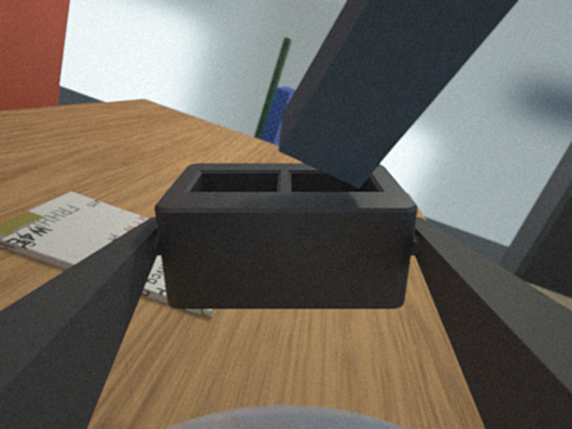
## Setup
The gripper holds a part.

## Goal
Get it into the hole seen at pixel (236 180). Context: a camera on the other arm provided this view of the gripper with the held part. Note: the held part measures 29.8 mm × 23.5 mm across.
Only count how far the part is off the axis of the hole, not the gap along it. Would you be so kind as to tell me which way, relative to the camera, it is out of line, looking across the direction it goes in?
Toward the camera

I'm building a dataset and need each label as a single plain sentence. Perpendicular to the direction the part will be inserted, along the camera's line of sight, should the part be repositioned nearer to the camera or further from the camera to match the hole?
It should be repositioned further from the camera.

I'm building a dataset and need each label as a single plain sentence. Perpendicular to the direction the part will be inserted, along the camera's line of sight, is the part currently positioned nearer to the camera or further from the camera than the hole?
It is positioned nearer to the camera.

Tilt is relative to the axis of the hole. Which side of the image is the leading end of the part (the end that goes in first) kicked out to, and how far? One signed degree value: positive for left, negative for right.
27°

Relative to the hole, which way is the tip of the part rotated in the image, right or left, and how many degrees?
Left, 27 degrees

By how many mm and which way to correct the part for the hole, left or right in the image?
29 mm left

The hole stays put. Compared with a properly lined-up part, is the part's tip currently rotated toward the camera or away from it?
The tip is rotated 22° away from the camera.

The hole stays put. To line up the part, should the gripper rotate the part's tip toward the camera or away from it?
Rotate the tip 22° toward the camera.

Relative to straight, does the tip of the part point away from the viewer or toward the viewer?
away

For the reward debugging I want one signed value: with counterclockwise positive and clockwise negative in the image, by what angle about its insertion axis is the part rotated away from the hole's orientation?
2°

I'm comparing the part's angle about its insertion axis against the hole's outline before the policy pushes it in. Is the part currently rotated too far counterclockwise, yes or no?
Yes.

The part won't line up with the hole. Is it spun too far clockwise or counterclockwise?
It's spun 2° too far counterclockwise.
